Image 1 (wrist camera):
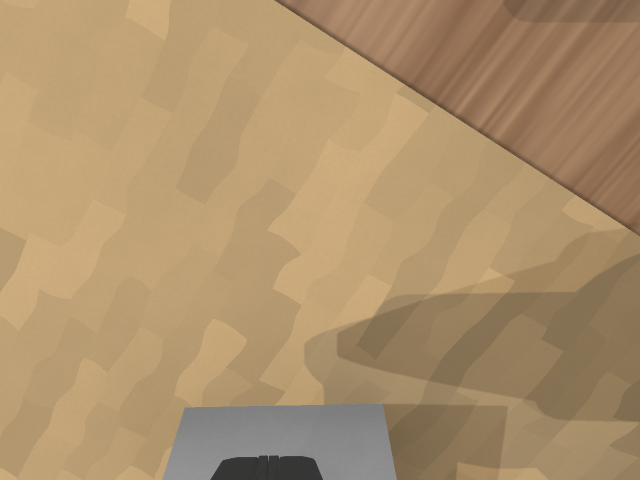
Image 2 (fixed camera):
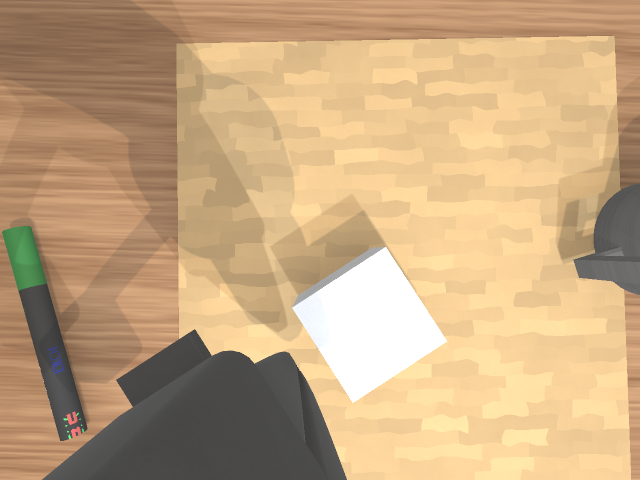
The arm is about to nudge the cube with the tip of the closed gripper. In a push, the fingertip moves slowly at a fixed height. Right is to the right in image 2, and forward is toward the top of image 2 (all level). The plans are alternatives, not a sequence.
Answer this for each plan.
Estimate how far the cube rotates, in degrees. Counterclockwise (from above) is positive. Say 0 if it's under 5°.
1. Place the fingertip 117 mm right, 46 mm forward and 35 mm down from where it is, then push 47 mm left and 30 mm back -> -11
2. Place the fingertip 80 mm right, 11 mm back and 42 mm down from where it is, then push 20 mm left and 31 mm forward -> 8
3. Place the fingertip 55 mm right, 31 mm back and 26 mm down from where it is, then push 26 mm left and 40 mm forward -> -32
